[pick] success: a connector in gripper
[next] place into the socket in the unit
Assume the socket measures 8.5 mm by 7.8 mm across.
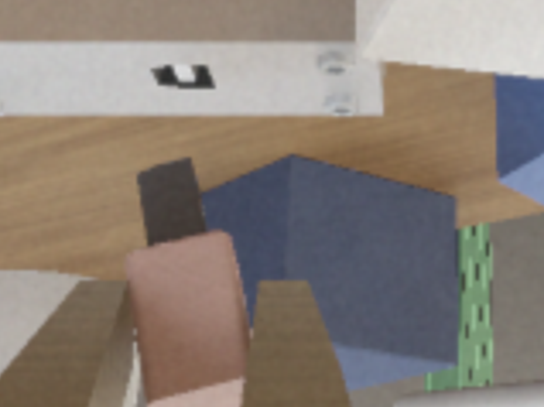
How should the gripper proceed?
Swing the connector's back end 13° left and 11° away from the camera, pivoting on its tip. Move the connector 0.9 mm right and 2.9 mm towards the camera. Then guide it straight in.
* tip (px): [167, 176]
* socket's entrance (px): [182, 76]
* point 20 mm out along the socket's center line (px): [169, 223]
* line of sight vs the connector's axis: 62°
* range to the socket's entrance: 18.8 cm
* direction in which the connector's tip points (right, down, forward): [-0.26, -0.77, 0.58]
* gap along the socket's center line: 12.9 mm
